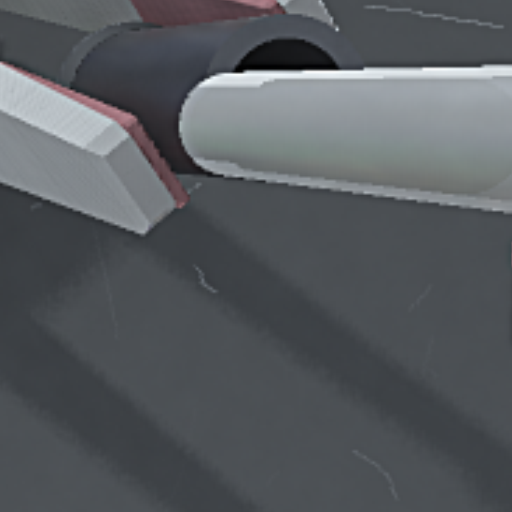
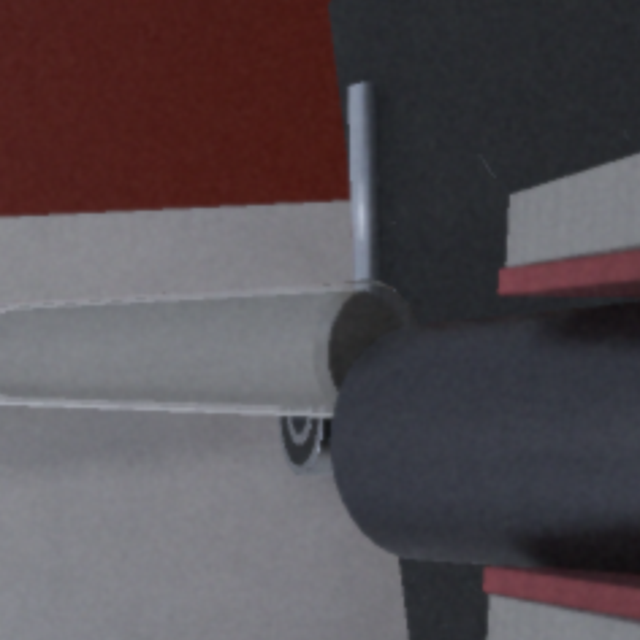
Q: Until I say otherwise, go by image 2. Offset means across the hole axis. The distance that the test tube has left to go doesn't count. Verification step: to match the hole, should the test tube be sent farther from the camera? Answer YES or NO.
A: YES
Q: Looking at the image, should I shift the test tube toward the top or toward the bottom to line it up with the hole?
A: Shift it toward the bottom of the image.
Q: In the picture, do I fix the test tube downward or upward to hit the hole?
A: Fix it downward in the picture.
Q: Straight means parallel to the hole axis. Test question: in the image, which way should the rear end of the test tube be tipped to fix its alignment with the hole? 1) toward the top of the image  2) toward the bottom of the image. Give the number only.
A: 2
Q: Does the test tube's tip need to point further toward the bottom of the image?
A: No
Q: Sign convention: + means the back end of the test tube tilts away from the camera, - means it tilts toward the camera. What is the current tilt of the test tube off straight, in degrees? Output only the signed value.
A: -2.0
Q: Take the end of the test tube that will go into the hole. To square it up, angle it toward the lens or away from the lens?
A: Toward the lens
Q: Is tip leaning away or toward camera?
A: away
